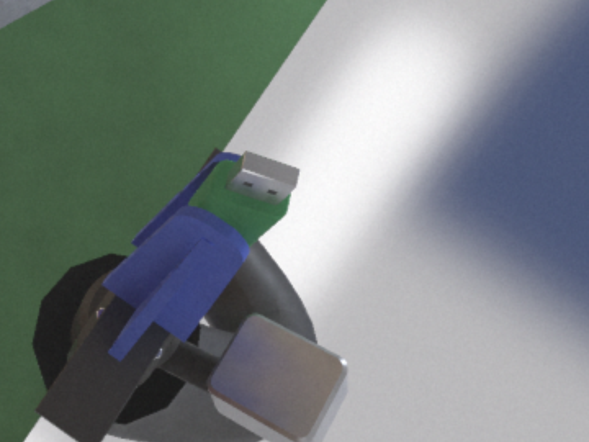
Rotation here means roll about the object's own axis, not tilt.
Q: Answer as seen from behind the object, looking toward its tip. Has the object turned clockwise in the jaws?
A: yes
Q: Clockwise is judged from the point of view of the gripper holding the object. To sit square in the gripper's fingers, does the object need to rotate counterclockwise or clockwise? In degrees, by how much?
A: counterclockwise, 18°
